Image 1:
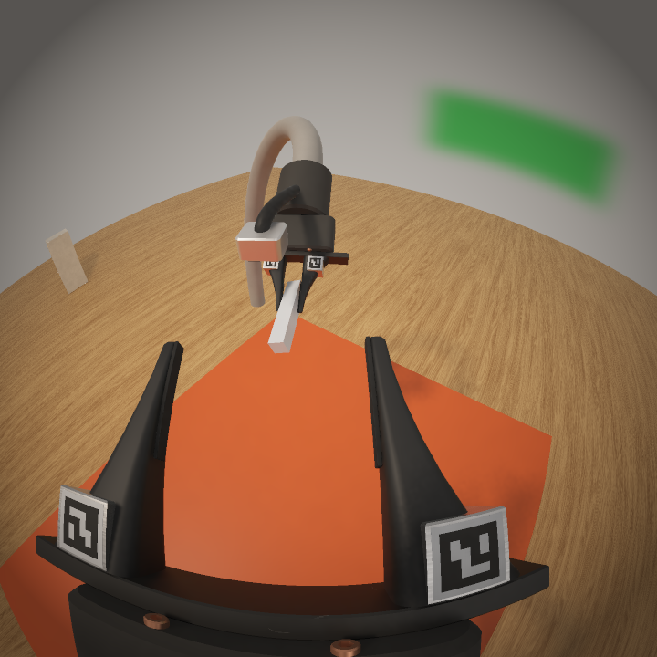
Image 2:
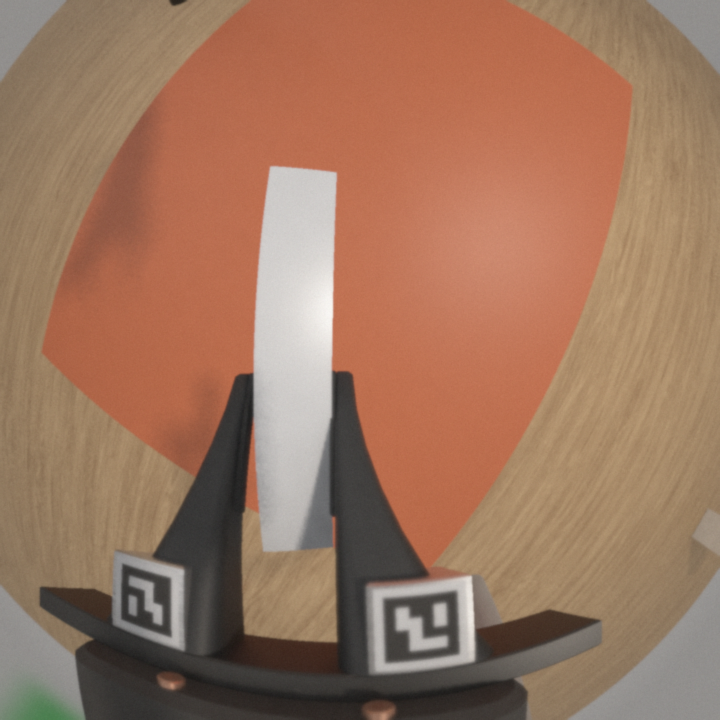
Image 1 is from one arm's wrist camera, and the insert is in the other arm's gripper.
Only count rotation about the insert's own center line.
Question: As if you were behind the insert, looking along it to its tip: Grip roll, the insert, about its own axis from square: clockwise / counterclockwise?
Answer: Clockwise

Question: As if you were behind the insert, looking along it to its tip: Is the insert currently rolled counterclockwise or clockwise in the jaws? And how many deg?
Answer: Clockwise, 16°

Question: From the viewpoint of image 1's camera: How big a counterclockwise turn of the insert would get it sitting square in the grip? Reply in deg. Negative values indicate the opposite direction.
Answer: -16

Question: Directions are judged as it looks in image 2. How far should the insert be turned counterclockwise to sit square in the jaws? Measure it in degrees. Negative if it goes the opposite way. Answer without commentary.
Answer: 16
